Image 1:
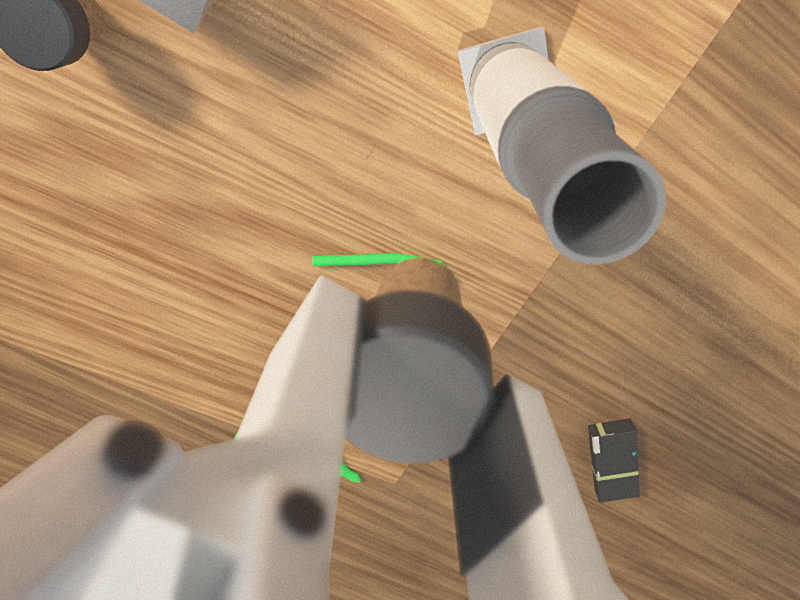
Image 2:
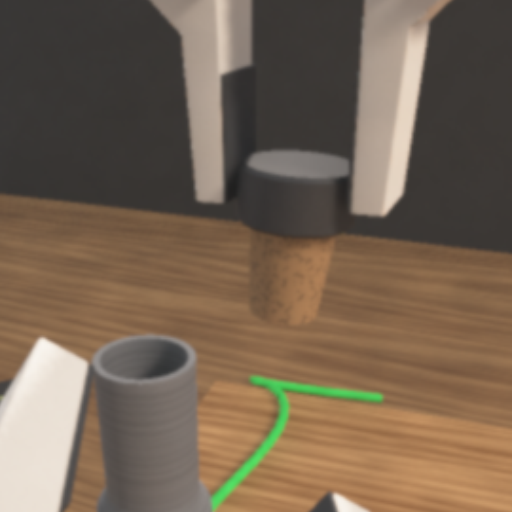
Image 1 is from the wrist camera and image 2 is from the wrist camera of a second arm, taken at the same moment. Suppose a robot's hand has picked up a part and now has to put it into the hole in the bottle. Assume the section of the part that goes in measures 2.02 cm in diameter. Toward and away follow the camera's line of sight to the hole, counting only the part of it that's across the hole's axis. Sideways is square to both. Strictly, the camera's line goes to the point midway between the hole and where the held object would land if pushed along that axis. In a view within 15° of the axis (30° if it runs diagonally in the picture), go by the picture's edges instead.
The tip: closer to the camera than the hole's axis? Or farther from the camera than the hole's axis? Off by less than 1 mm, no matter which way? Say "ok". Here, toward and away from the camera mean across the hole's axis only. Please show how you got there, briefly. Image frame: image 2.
Image 2: tip at (282, 310), hole at (144, 357)
Image 1: tip at (419, 293), hole at (604, 210)
Let g be the gap along the axis, d the offset away from image 2's camera, and s the offset to the right in image 2
s ≈ 33.9 mm
In image 2 it looks 9.7 mm out along the axis: 0.89 g + 0.46 d - 0.05 s = 9.7
In image 1 it looks -40.0 mm across the axis (right is positive): -0.75 d - 0.66 s = -40.0
Solving: g = 0.7 mm, d = 23.5 mm
Answer: farther

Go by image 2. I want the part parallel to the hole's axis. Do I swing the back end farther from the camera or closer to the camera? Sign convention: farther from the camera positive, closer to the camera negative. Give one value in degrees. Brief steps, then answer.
If it were straight, the part would be seen about 66° from end-on
It's seen about 66° from end-on
Its back end leans 66 - 66 = 0°
Answer: 0

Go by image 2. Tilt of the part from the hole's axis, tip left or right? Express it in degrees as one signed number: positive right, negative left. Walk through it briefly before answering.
Tip at (282, 310)
30 mm back along its center line: (297, 193)
If it were straight, that would be at (287, 193)
The difference has a component of 9.7 px right
At about 4.29 px/mm, that's 9.7 / 4.29 = 2.3 mm
Its back end leans asin(2.3 / 30) = 4° that way, so its tip points left
Answer: -4
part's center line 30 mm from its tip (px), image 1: (409, 377)
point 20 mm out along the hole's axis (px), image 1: (637, 254)
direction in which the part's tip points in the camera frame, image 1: [0.09, -0.49, 0.87]
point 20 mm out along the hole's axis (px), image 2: (138, 276)
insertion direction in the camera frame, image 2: [0.04, 0.87, 0.50]
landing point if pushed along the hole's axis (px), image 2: (282, 313)
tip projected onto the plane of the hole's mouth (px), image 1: (419, 292)

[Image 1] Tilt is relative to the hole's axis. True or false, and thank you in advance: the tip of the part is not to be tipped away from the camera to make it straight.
True

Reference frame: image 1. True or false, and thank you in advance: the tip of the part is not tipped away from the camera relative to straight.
False

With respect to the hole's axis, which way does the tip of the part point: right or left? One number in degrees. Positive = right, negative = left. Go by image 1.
4

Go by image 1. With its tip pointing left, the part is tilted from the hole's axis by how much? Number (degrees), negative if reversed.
-4

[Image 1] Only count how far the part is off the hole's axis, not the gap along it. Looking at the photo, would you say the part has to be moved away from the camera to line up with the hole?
No

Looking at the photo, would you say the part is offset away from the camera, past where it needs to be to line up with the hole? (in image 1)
Yes
